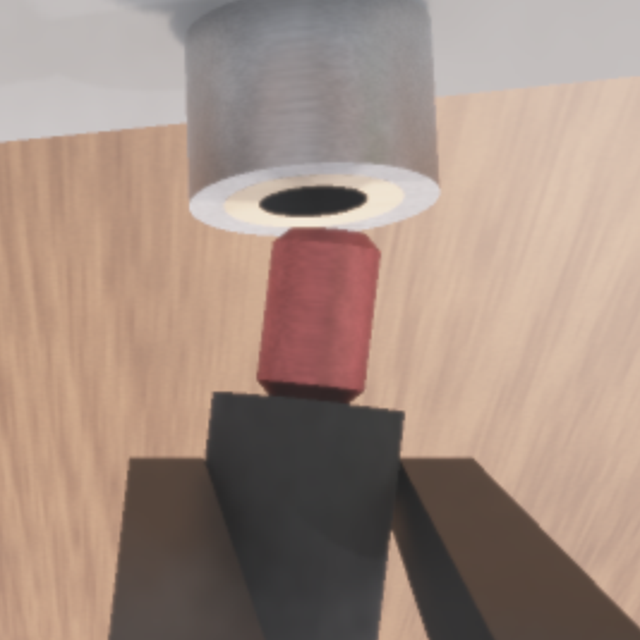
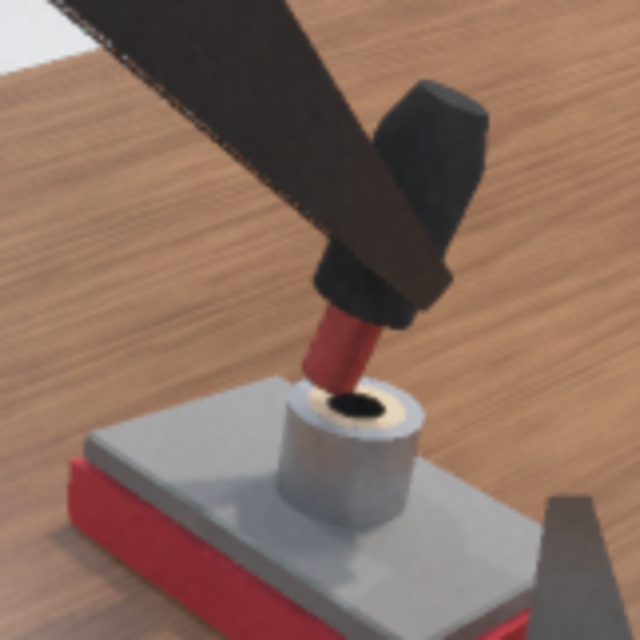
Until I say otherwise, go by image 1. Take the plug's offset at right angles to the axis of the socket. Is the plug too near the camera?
Yes
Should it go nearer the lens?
No
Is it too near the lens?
Yes
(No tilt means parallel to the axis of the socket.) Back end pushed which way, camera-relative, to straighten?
Toward the camera.
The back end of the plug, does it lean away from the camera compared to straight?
Yes
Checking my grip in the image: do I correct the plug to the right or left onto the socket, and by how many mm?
Left, 1.1 mm
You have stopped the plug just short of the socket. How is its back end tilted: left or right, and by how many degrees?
Left, 9°
